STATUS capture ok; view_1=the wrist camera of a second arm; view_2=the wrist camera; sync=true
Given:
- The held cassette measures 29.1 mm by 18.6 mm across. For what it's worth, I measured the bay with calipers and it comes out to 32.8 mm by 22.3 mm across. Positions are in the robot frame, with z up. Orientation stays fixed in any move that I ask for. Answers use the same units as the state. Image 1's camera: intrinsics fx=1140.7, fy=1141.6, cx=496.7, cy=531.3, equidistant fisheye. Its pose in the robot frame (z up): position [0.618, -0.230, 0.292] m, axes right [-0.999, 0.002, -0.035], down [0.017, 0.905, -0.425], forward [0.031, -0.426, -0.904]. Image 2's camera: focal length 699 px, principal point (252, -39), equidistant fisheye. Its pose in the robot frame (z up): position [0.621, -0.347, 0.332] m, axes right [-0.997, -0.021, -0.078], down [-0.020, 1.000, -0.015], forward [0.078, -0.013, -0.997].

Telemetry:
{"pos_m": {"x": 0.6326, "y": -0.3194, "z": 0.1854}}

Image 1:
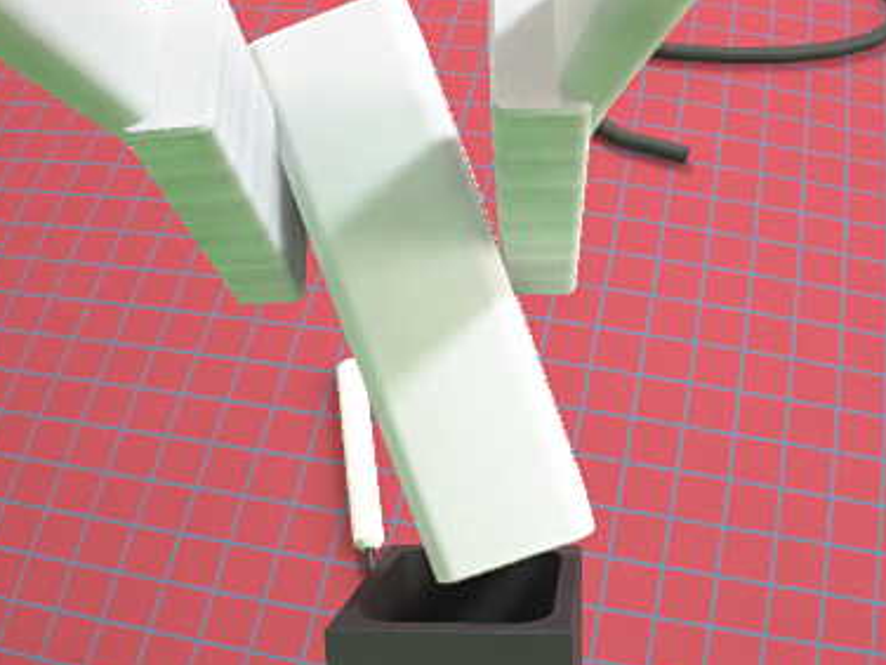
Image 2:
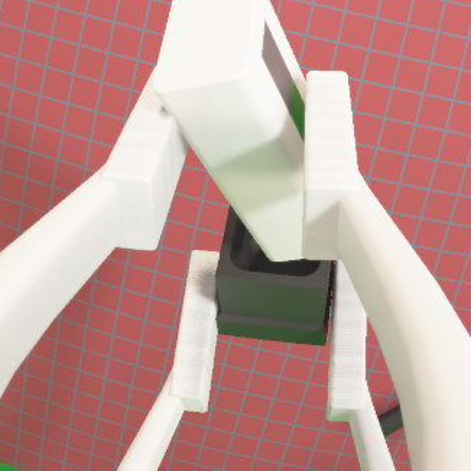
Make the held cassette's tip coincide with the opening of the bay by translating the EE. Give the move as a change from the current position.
{"x": 0.0062, "y": 0.0044, "z": -0.0046}
